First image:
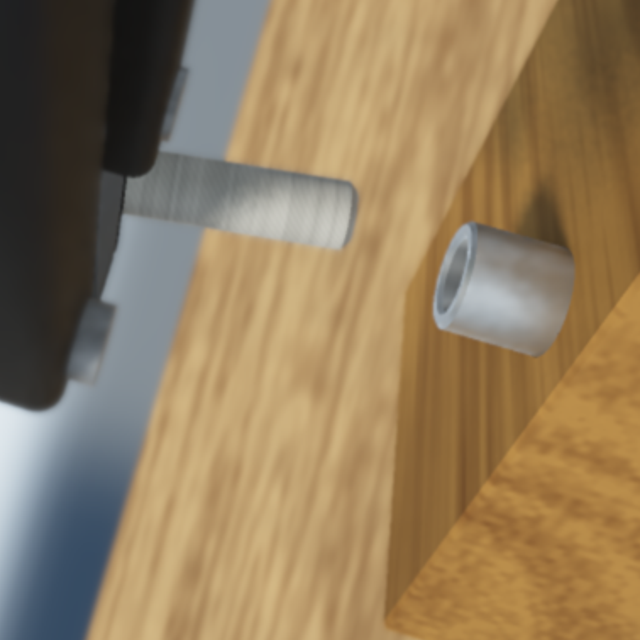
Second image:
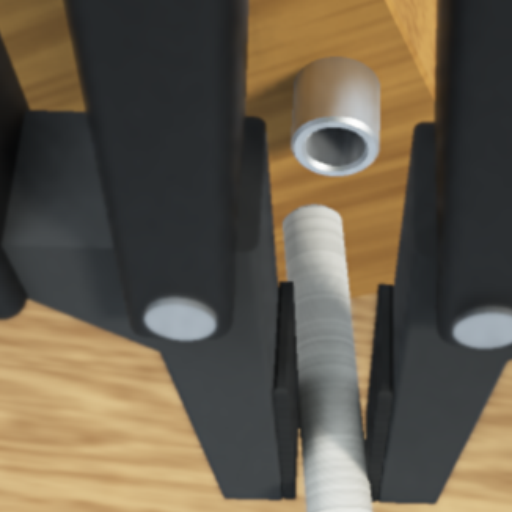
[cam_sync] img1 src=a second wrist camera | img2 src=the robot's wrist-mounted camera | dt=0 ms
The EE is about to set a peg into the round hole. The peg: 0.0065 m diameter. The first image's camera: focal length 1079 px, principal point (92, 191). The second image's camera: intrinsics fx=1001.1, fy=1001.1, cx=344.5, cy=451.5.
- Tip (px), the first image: (352, 216)
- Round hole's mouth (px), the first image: (451, 273)
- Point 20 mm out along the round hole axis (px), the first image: (240, 212)
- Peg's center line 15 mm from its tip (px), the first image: (192, 190)
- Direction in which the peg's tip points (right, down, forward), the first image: [0.98, 0.16, -0.09]
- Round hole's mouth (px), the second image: (335, 149)
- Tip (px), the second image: (311, 217)
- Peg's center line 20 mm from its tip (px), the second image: (327, 381)
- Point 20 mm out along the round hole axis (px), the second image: (331, 299)
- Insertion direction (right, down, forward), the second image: [0.02, -0.92, 0.38]
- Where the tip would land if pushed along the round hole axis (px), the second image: (314, 144)
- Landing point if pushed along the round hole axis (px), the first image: (459, 247)
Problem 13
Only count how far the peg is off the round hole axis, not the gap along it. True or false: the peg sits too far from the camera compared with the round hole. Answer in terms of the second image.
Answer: False
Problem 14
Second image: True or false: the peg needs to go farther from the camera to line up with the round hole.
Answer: True
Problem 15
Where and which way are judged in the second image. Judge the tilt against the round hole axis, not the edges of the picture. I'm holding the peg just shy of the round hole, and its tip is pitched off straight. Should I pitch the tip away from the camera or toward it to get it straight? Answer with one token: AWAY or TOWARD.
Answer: AWAY
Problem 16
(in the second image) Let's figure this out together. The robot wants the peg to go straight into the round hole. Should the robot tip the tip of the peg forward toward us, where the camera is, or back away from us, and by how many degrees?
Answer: Back away from us, 2 degrees.
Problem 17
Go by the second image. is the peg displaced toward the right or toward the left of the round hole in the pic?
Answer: toward the left
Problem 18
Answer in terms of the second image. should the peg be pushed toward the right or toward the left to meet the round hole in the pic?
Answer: toward the right
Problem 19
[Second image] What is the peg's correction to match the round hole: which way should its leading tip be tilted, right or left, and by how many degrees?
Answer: Right, 6 degrees
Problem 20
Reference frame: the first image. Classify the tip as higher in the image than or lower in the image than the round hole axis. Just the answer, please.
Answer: Higher
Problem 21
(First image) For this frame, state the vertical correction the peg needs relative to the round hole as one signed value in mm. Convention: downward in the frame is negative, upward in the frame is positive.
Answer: -2.5 mm
